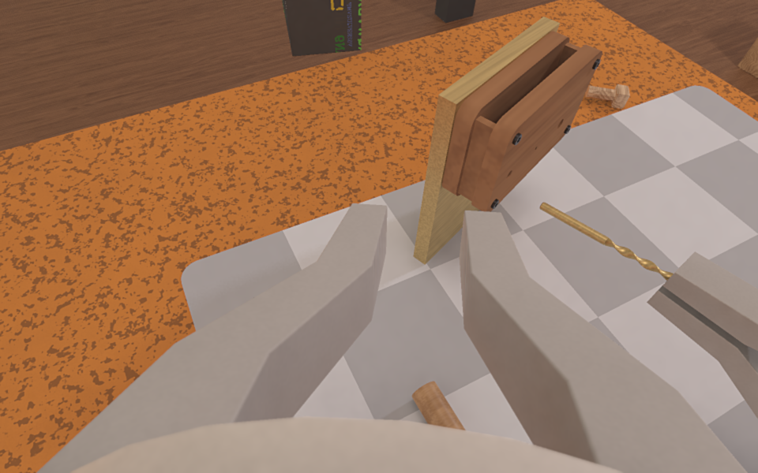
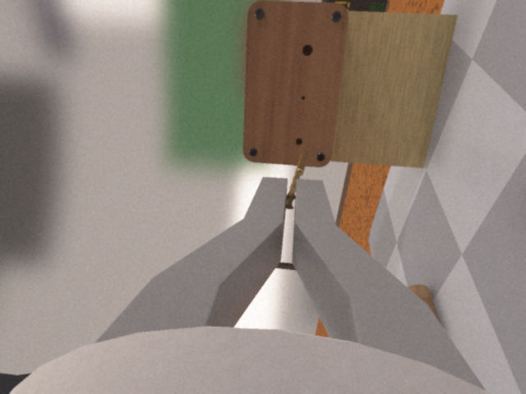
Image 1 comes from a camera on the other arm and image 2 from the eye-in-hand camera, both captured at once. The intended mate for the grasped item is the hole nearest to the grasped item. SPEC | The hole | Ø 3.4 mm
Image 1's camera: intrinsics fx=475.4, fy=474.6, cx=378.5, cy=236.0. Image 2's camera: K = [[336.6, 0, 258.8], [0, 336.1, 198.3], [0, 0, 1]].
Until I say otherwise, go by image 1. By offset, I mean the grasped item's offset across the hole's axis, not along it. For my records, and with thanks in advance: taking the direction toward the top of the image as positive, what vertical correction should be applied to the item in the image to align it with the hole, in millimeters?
+4.0 mm
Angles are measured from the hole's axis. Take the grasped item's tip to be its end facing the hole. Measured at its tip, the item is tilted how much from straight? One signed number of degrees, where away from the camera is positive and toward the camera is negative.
+7°
